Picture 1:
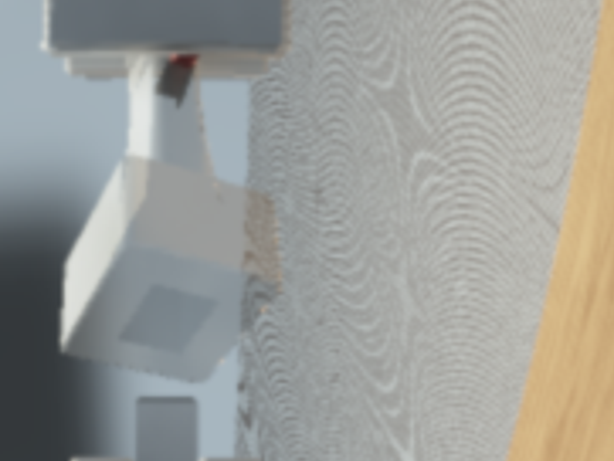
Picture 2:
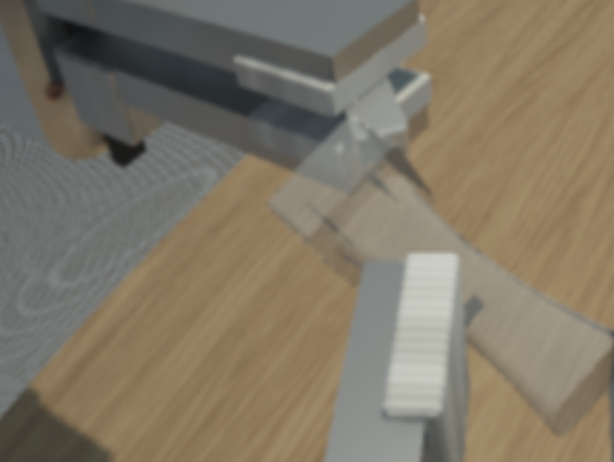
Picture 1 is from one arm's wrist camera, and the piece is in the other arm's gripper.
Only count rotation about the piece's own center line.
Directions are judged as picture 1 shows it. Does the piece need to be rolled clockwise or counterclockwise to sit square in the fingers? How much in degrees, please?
counterclockwise, 24 degrees

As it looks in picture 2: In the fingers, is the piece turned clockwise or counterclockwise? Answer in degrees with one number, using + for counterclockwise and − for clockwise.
+24
